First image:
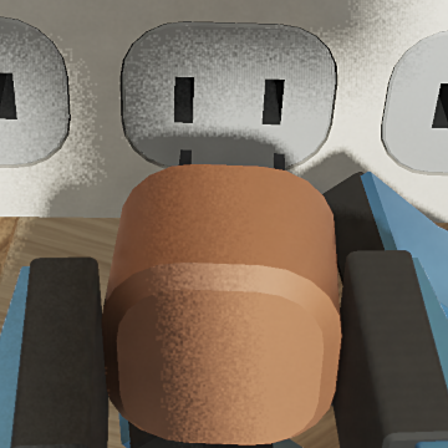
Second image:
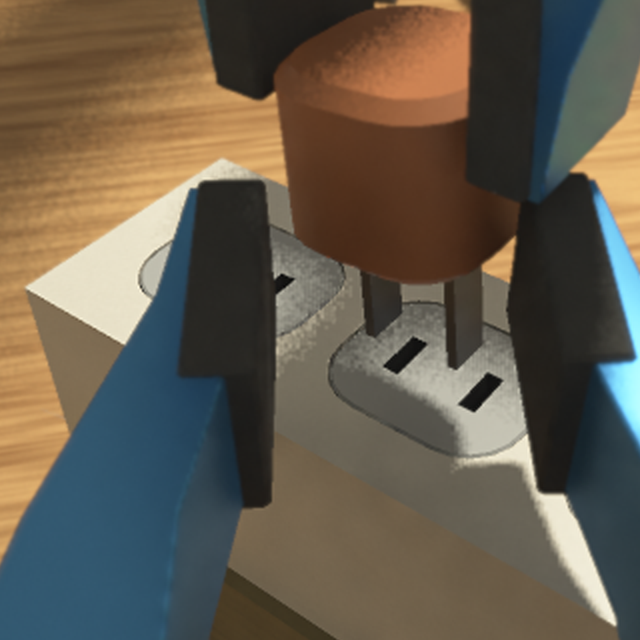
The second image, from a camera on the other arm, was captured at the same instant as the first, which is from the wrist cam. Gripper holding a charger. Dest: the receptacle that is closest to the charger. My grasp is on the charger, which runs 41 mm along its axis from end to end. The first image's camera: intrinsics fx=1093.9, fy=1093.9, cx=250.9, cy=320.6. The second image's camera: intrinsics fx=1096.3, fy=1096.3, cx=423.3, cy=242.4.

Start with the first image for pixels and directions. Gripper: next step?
Swing the charger's tail end 4 degrees to the right and 3 degrees away from the viewer, pivoting on its leading end. Move the charger 5 mm toward the viewer. Then slide it straight in.
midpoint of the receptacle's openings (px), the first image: [228, 101]
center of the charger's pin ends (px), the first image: [232, 169]
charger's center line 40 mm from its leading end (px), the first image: [220, 366]
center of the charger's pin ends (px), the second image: [424, 341]
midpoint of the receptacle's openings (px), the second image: [442, 373]
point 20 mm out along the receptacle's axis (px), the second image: [442, 261]
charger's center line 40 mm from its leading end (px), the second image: [408, 55]
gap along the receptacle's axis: 10 mm
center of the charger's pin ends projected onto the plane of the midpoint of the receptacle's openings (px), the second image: [424, 394]
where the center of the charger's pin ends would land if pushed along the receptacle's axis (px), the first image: [229, 129]
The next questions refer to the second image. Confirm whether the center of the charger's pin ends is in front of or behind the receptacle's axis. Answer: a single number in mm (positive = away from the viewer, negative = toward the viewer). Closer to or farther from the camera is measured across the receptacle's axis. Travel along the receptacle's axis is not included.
-4
